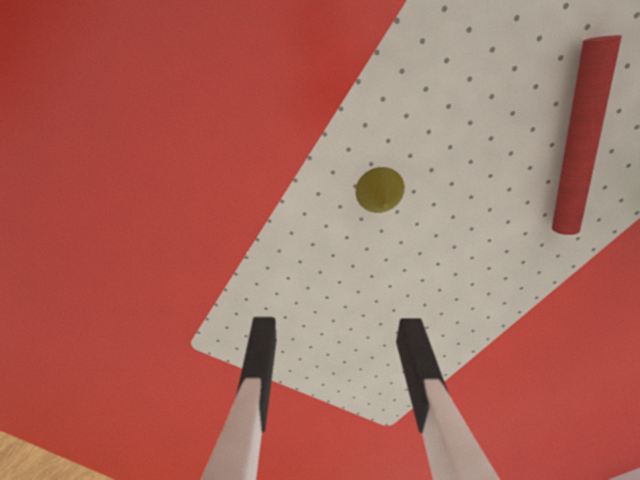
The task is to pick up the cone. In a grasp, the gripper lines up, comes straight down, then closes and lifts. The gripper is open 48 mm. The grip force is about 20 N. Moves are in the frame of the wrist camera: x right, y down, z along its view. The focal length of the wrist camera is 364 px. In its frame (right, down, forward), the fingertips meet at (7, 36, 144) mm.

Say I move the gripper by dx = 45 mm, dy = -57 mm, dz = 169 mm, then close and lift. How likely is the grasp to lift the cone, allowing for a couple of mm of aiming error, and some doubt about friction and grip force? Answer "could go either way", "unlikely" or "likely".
unlikely
